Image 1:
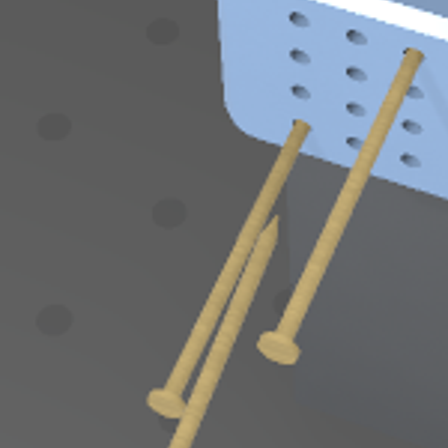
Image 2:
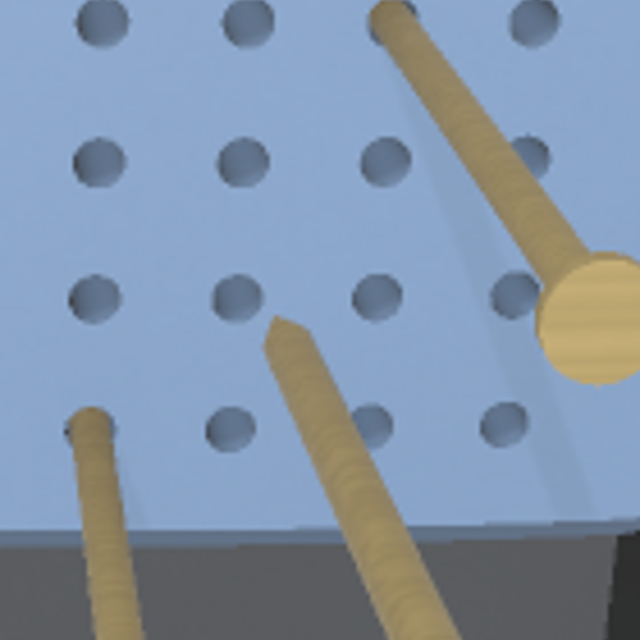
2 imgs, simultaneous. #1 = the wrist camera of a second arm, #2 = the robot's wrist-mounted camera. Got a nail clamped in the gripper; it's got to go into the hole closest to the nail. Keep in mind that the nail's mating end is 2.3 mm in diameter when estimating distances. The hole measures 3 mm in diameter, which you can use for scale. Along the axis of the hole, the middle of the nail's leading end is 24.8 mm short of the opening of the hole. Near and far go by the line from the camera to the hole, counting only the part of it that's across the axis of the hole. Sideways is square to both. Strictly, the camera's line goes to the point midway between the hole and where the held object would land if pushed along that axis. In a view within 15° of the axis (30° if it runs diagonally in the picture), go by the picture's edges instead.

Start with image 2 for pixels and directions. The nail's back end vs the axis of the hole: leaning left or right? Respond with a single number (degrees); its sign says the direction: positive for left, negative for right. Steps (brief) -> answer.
Tip at x=275, y=319
30 mm back along its center line: x=412, y=613
If it were straight, that would be at x=378, y=610
The difference has a component of 31.0 px right
At about 27.93 px/mm, that's 31.0 / 27.93 = 1.1 mm
Its back end leans asin(1.1 / 30) = 2° that way, so its tip points left
Answer: -2
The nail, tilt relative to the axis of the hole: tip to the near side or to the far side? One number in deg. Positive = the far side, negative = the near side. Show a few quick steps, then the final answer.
Tip at x=275, y=319
30 mm back along its center line: x=412, y=613
If it were straight, that would be at x=378, y=610
The difference has a component of 15.6 px to the far side
At about 23.86 px/mm, that's 15.6 / 23.86 = 0.7 mm
Its back end leans asin(0.7 / 30) = 1° that way, so its tip points to the near side
Answer: -1
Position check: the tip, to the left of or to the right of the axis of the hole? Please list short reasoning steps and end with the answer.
Tip at x=275, y=319, hole at x=243, y=163
Gap along the axis ≈ 24.8 mm
Pushed straight in, it lands at x=220, y=163
Its miss has a component of 21.9 px left
Scale that way ≈ 17.84 px/mm
Offset = 21.9 / 17.84 = 1.2 mm
Answer: left
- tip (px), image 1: x=277, y=216
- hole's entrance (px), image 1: x=356, y=74
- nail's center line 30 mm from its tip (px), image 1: x=193, y=414
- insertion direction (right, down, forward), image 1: [0.36, -0.74, 0.57]
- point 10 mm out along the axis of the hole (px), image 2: x=265, y=219
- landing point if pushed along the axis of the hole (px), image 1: x=347, y=71
